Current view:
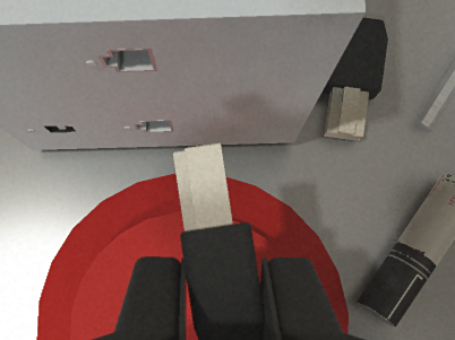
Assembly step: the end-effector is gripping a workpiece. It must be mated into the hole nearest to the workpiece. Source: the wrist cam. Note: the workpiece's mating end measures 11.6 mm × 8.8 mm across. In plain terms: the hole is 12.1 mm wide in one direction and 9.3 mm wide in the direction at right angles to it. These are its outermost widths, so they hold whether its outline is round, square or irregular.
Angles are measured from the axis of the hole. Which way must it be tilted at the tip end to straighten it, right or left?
right
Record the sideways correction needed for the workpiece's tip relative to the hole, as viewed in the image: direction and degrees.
Right, 7°
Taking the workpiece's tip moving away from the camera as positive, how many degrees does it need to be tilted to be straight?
4°
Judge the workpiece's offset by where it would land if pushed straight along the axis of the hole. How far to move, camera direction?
8 mm away from the camera.
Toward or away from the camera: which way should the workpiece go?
Away from the camera
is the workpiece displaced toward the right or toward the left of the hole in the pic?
toward the right
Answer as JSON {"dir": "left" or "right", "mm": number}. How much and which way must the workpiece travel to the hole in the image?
{"dir": "left", "mm": 13}
